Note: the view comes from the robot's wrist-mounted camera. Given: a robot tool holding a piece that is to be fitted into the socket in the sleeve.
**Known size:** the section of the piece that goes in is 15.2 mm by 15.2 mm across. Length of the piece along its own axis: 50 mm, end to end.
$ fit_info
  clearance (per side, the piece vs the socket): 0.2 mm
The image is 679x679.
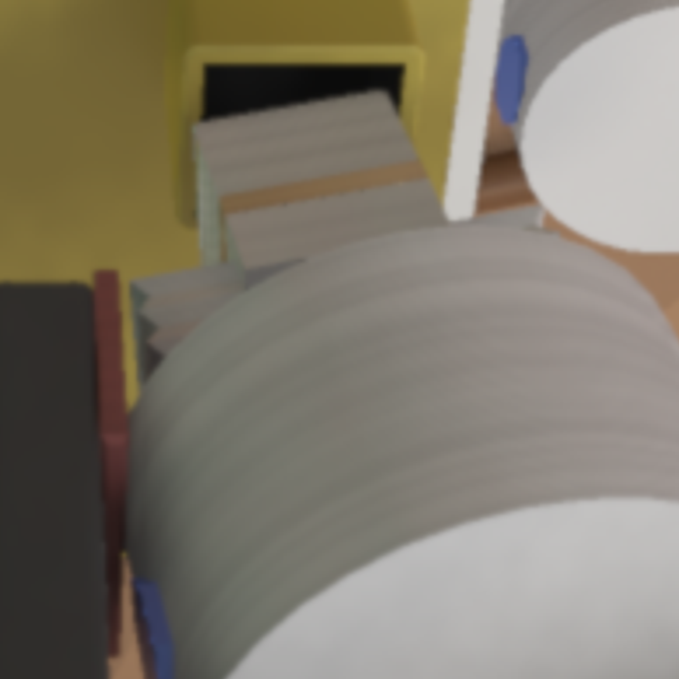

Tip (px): (289, 178)
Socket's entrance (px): (297, 143)
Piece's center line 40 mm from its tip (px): (460, 593)
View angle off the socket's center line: 40 deg
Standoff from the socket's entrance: 2.0 mm
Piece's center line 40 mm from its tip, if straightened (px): (359, 597)
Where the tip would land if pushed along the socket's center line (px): (286, 162)

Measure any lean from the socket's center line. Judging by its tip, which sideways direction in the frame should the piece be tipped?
Right

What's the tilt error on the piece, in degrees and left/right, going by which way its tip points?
9° left

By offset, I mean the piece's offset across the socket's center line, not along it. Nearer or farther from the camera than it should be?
farther

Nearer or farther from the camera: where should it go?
nearer

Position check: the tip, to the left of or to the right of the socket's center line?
Left

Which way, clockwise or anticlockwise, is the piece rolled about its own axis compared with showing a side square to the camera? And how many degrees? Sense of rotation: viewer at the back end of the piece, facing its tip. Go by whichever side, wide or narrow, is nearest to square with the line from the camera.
Clockwise, 16 deg

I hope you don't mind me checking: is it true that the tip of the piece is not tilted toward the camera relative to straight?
No

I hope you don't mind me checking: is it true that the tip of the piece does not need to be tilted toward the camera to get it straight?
Yes

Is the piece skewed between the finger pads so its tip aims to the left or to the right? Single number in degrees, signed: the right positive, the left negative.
-9

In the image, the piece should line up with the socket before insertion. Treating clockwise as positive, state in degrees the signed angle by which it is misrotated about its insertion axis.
-5°

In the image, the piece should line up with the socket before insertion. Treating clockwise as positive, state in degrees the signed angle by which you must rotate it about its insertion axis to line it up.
+5°

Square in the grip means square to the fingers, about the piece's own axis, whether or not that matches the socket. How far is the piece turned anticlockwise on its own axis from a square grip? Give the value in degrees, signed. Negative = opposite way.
+5
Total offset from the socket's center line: 2.1 mm
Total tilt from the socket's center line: 9 deg
